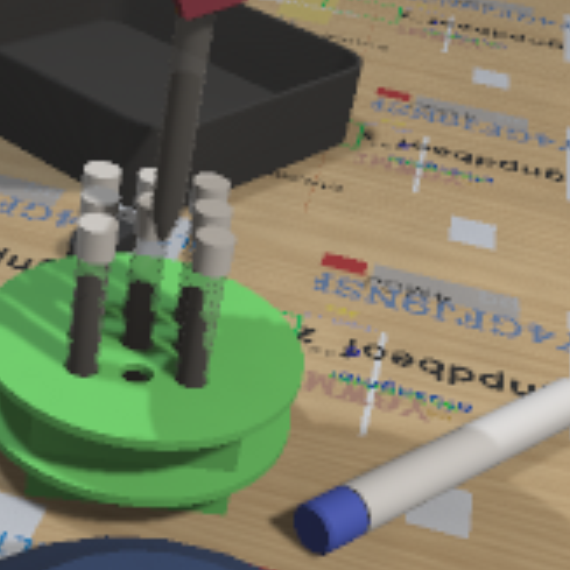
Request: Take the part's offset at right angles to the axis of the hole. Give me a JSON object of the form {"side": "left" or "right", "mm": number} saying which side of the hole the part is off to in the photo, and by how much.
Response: {"side": "right", "mm": 1.4}
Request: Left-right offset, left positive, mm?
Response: -1.4 mm
